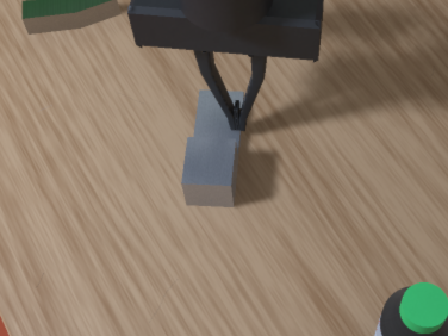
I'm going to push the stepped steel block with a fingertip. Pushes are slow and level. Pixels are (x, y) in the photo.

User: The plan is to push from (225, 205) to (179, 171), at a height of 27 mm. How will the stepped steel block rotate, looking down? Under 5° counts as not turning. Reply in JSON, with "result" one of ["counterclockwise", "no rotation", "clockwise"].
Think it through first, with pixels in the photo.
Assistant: In the photo, it goes mostly left.
The center of mass is at (213, 158). Projected to the push's height, it's at (212, 150).
The push's line passes below the center of mass.
Pushing left, below the center of mass, turns it clockwise.
Answer: {"result": "clockwise"}
